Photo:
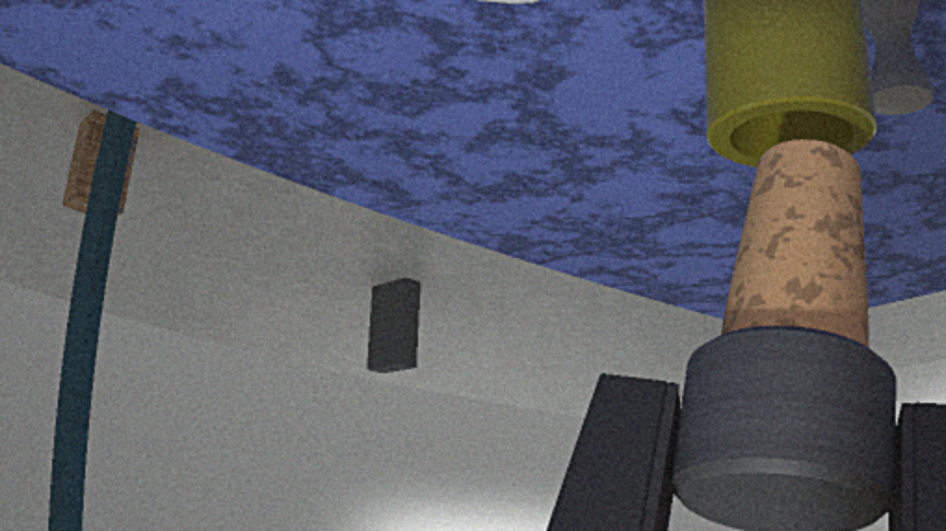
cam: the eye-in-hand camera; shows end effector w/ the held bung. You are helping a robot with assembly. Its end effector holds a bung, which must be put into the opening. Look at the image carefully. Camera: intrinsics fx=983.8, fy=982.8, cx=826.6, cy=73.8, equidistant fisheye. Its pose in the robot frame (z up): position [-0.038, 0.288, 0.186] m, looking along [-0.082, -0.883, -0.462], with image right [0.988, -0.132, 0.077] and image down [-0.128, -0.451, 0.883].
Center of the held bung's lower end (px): x=808, y=172
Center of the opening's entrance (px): x=792, y=137
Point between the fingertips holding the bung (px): x=787, y=421
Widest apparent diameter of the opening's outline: 124 px
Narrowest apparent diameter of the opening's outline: 51 px
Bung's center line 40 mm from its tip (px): x=781, y=502
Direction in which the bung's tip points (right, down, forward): [0.06, -0.72, 0.69]
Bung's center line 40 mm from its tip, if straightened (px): x=836, y=521
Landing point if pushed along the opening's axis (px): x=803, y=105
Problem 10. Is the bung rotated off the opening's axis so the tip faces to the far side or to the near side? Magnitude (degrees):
Far side, 16 deg
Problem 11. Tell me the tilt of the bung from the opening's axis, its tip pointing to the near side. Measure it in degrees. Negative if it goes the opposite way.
-16
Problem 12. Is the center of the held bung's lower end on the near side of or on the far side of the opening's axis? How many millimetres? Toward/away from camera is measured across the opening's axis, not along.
Near side, 9 mm
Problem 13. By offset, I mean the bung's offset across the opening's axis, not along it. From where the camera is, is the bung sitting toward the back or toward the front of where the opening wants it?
front
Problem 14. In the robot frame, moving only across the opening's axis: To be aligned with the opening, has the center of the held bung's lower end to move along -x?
Yes
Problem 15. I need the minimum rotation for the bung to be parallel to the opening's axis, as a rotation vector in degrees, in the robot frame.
[17, 5, 0]
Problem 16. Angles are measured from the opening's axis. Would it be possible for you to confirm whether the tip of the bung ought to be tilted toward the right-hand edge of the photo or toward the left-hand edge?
It ought to be tilted toward the left-hand edge.
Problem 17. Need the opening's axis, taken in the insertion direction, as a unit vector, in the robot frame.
[0.00, 0.00, -1.00]
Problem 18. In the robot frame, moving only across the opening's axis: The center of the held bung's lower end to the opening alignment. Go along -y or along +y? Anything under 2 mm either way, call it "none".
-y
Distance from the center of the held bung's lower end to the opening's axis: 9 mm
